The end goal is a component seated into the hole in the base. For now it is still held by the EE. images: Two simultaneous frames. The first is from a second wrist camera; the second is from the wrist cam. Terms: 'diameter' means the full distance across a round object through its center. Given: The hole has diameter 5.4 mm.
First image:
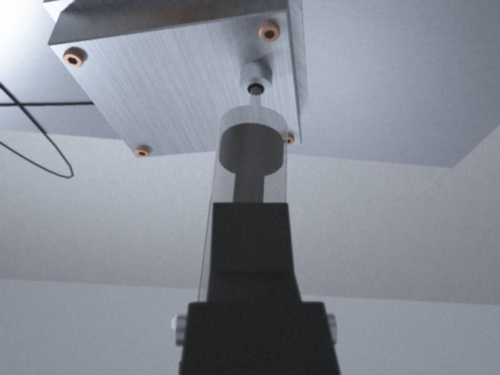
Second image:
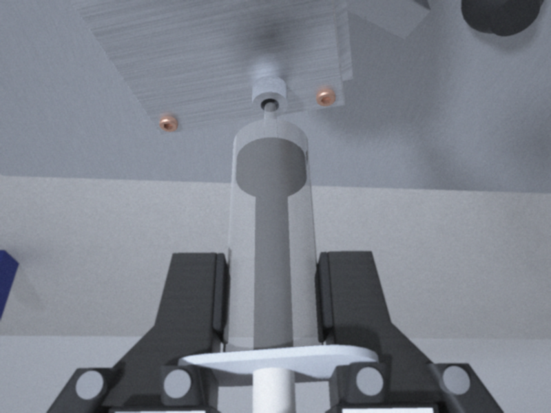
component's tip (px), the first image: (255, 90)
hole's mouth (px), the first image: (255, 89)
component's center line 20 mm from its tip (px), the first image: (252, 142)
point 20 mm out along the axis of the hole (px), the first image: (254, 141)
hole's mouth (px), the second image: (269, 105)
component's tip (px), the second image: (270, 106)
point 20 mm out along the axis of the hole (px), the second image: (270, 160)
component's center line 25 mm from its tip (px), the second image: (271, 175)
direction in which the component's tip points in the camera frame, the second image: [-0.02, -0.83, 0.55]
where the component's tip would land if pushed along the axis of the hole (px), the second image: (270, 105)
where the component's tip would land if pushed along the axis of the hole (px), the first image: (255, 89)

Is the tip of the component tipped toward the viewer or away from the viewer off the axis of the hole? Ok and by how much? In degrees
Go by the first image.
0.2 degrees away

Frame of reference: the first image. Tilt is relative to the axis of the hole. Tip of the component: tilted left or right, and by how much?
Right by 2.1°

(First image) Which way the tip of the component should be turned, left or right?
It should be turned to the left.
